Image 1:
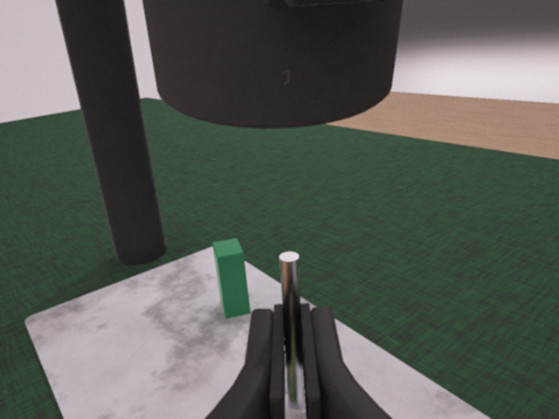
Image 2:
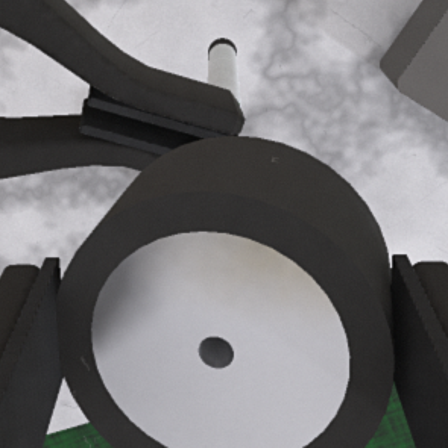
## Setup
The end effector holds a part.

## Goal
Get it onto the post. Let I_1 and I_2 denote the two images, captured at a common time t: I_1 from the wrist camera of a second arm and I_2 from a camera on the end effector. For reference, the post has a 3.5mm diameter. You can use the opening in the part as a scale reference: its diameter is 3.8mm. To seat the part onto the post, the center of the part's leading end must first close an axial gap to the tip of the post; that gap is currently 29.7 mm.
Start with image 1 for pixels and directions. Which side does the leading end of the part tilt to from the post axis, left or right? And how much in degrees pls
Left, 2°

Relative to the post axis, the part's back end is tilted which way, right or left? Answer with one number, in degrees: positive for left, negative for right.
-2

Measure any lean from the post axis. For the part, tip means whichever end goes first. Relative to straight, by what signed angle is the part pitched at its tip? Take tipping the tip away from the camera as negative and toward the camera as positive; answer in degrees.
-11°

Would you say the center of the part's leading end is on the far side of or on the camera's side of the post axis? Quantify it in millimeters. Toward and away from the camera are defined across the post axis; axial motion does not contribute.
Far side, 2.0 mm

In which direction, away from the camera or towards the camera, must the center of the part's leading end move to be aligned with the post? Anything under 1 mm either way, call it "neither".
Towards
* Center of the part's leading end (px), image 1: [274, 84]
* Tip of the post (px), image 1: [289, 256]
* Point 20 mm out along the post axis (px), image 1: [283, 147]
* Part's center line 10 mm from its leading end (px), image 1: [273, 16]
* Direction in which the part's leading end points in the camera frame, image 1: [0.01, 0.83, 0.56]
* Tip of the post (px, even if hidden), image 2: [225, 178]
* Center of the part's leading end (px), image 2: [244, 269]
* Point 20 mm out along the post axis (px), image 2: [226, 235]
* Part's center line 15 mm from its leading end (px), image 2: [222, 334]
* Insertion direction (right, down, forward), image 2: [0.03, -0.28, 0.96]
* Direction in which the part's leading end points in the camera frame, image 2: [0.22, -0.25, 0.94]
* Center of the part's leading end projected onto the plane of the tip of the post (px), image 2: [238, 176]
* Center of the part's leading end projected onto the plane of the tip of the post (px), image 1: [283, 251]

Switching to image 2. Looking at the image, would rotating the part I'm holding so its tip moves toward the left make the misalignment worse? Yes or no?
No

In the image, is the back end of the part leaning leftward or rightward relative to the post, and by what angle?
Leftward, 11°

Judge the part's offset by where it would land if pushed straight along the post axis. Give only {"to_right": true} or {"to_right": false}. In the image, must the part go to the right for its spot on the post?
{"to_right": false}
